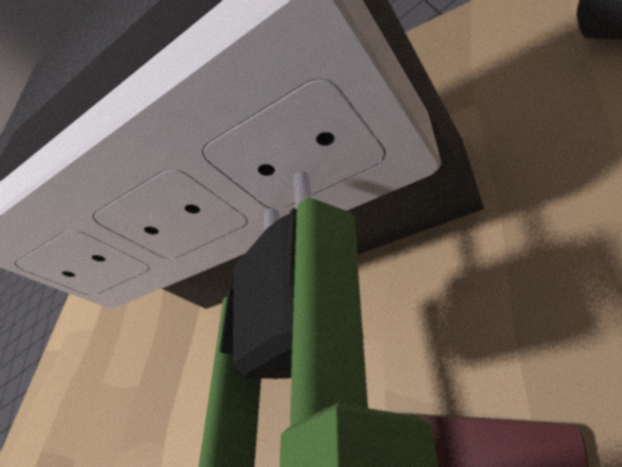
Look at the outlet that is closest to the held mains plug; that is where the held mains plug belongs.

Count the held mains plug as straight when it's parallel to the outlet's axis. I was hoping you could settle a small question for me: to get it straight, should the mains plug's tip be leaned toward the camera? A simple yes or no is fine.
No

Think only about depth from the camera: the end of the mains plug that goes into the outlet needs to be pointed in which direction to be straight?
Away from the camera

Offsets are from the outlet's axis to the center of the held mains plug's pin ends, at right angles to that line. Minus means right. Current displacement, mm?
2.3 mm

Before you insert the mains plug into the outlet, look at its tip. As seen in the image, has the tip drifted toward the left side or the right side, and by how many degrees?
The left side, 4 degrees

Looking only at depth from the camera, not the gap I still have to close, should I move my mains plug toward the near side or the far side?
Toward the near side.

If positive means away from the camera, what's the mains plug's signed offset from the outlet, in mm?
+12.5 mm

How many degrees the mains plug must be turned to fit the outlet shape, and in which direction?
27° clockwise
